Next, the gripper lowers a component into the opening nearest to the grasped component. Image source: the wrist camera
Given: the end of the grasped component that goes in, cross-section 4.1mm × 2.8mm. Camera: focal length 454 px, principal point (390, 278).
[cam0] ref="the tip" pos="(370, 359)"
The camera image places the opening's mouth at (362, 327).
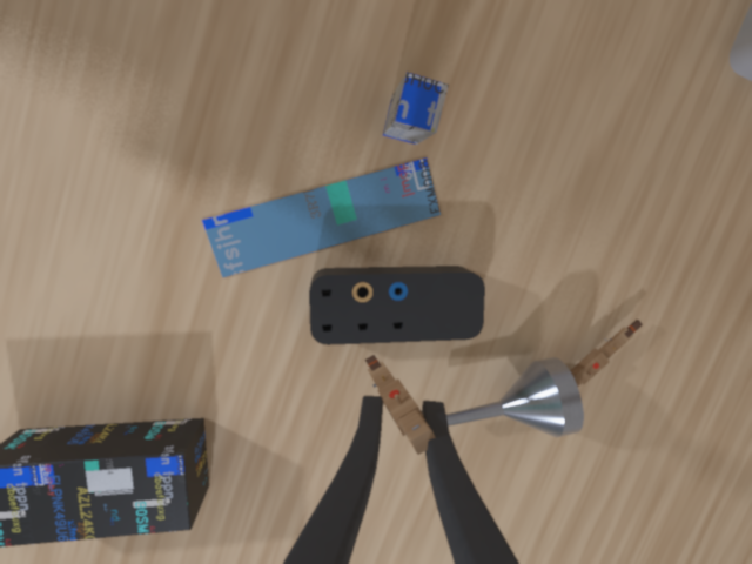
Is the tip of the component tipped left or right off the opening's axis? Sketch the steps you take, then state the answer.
Tip at (370, 359)
50 mm back along its center line: (417, 431)
If it were straight, that would be at (386, 424)
The difference has a component of 28.4 px right
At about 3.65 px/mm, that's 28.4 / 3.65 = 7.8 mm
Its tail end leans asin(7.8 / 50) = 9° that way, so its tip points left
Final answer: Left
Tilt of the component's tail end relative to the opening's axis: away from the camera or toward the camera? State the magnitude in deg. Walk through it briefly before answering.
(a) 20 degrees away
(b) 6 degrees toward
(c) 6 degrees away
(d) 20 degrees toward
Tip at (370, 359)
50 mm back along its center line: (417, 431)
If it were straight, that would be at (386, 424)
The difference has a component of 16.1 px away from the camera
At about 3.33 px/mm, that's 16.1 / 3.33 = 4.8 mm
Its tail end leans asin(4.8 / 50) = 6° that way, so its tip points toward the camera
Final answer: c
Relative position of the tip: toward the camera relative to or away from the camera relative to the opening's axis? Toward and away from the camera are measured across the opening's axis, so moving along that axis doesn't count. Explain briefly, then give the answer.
Tip at (370, 359), opening at (362, 327)
Gap along the axis ≈ 40.0 mm
Pushed straight in, it lands at (363, 329)
Its miss has a component of 2.3 px away from the camera
Scale that way ≈ 2.07 px/mm
Offset = 2.3 / 2.07 = 1.1 mm
Final answer: Away
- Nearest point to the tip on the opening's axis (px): (370, 356)
